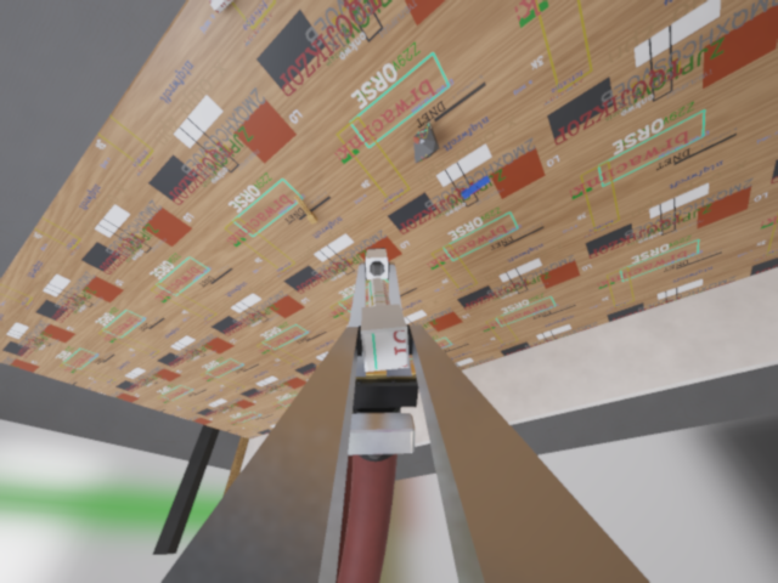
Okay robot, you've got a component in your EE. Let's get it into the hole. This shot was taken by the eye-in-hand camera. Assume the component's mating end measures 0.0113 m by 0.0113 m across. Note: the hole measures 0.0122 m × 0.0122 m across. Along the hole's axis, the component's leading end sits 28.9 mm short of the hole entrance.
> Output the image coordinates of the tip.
(377, 286)
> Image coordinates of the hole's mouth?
(377, 268)
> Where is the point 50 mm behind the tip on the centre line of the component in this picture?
(380, 312)
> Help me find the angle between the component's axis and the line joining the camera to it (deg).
15.7 deg
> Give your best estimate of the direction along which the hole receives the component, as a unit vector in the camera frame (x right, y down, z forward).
[-0.04, -0.31, 0.95]
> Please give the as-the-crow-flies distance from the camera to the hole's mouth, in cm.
22.8 cm
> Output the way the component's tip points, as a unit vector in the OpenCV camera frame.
[-0.07, -0.29, 0.96]
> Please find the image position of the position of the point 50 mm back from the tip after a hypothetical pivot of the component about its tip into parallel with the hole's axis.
(377, 314)
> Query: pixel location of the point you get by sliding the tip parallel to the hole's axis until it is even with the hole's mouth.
(376, 274)
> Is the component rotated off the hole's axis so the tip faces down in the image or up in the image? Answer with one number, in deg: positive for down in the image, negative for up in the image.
1.3
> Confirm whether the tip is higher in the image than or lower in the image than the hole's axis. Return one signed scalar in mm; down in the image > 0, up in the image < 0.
4.8
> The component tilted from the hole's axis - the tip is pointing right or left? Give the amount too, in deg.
left, 1.9 deg
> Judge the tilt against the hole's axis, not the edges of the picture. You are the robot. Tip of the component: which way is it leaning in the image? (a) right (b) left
b
